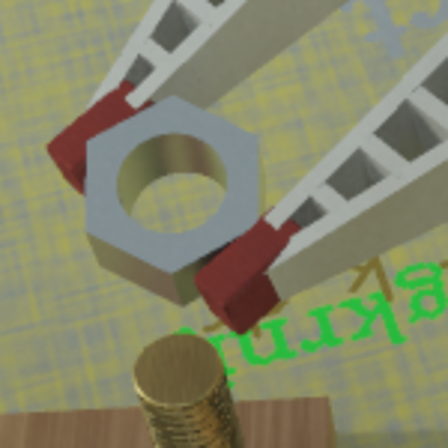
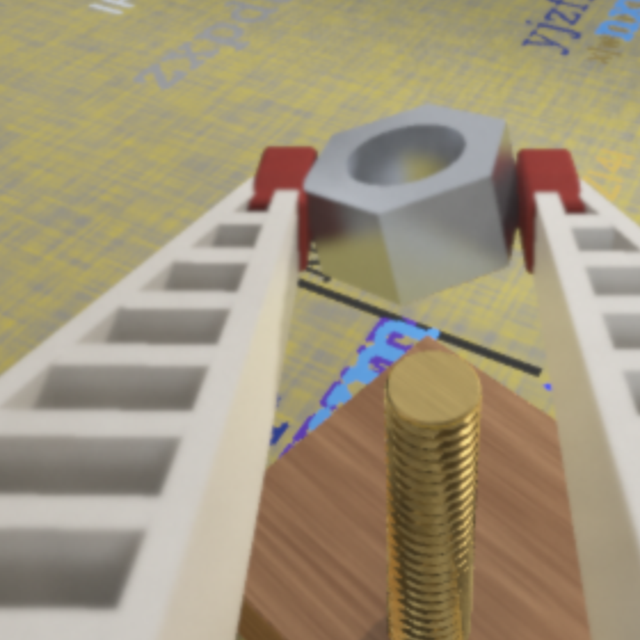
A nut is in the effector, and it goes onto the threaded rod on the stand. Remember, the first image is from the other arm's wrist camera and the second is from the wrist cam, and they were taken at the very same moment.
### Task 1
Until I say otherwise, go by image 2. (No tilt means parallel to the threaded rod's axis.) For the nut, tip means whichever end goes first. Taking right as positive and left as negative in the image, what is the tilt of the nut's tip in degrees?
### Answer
12°
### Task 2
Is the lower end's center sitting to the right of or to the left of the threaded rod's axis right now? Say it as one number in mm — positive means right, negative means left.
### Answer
-1
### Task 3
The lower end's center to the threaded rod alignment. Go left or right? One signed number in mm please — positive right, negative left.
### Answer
1
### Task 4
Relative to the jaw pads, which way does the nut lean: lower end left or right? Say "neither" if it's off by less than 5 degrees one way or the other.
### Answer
right
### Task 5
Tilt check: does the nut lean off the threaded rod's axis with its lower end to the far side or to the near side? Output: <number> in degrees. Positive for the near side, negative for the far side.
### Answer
7
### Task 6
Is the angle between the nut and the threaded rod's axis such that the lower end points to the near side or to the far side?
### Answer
near side
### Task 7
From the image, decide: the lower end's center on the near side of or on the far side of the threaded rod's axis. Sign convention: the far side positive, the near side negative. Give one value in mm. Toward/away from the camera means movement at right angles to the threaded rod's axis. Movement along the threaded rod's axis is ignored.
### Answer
-7
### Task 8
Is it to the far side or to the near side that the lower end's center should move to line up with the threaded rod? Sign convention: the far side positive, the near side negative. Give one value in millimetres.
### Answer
7
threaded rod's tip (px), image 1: (177, 368)
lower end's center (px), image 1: (183, 220)
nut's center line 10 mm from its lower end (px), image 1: (175, 193)
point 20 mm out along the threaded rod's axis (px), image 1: (157, 300)
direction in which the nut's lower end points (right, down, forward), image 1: [-0.03, 0.35, 0.94]
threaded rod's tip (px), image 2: (433, 385)
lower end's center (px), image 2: (425, 239)
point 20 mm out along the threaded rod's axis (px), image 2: (435, 289)
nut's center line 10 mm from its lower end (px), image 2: (410, 176)
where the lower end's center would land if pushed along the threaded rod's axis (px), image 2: (423, 422)
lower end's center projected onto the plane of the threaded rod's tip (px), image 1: (216, 348)
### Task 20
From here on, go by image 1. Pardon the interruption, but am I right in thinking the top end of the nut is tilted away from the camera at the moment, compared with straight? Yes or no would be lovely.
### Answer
No
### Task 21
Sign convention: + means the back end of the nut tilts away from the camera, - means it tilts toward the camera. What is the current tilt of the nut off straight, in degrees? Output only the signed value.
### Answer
-14
